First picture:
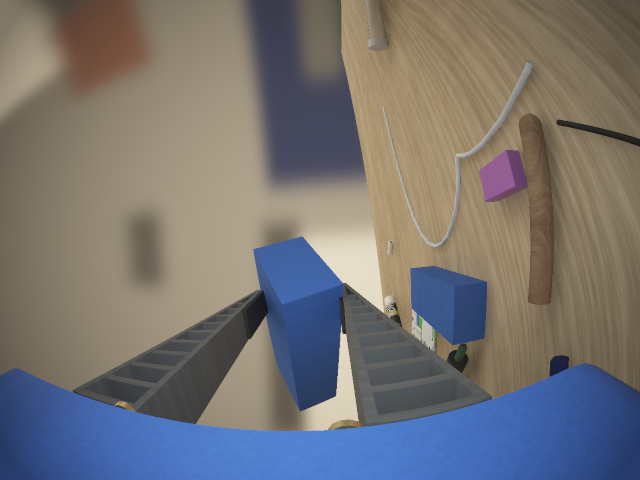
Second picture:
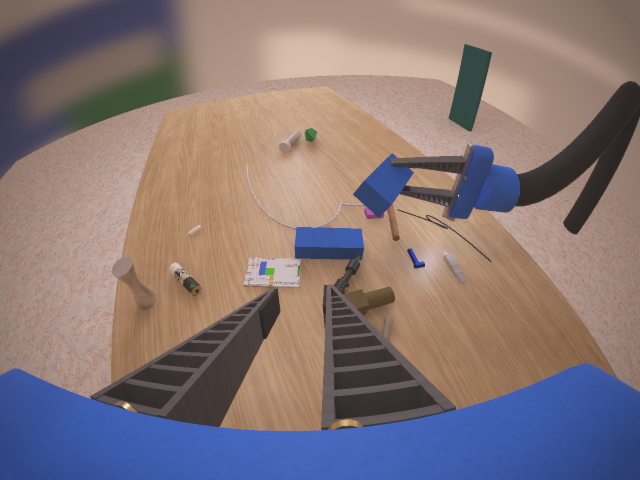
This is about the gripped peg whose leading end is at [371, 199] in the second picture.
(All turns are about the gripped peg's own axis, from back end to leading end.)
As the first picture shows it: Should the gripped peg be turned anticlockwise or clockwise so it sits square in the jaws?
clockwise
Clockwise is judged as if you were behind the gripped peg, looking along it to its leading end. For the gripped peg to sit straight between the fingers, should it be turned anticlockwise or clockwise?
clockwise
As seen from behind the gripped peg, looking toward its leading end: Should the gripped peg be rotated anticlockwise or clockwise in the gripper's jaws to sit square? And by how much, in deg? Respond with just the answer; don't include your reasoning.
clockwise, 25°
